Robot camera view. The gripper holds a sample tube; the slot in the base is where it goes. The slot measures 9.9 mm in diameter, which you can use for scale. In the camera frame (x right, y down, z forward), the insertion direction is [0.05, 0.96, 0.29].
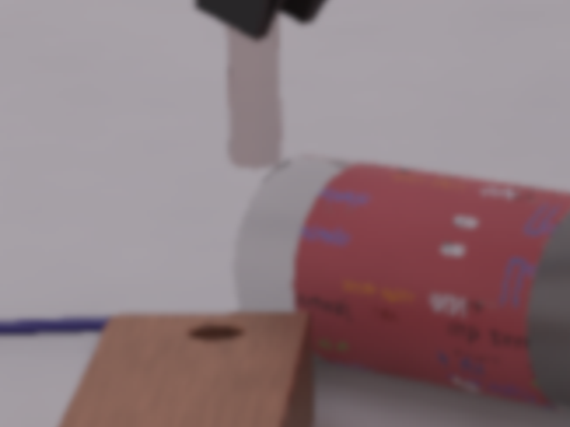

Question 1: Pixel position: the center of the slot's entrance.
(216, 331)

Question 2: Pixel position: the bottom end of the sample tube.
(255, 162)

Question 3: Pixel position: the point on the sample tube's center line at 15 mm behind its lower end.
(253, 76)

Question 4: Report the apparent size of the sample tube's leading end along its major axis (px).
47

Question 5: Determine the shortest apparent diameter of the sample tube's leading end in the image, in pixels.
12

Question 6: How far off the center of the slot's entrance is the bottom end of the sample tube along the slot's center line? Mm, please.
34 mm

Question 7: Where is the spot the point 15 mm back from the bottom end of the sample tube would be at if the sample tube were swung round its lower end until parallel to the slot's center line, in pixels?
(251, 76)

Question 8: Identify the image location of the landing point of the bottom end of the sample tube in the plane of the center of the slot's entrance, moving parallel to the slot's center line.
(264, 351)

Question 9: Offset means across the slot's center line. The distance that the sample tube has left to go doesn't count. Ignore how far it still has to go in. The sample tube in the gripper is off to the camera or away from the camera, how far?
To the camera, 13 mm.

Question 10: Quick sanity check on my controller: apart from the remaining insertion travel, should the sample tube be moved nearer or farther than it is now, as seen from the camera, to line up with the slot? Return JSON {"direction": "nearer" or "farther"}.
{"direction": "farther"}

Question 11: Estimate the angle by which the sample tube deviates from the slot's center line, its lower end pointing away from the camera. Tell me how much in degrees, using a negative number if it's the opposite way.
1.0

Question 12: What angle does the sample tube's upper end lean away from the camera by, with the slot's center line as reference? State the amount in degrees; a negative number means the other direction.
-1.0
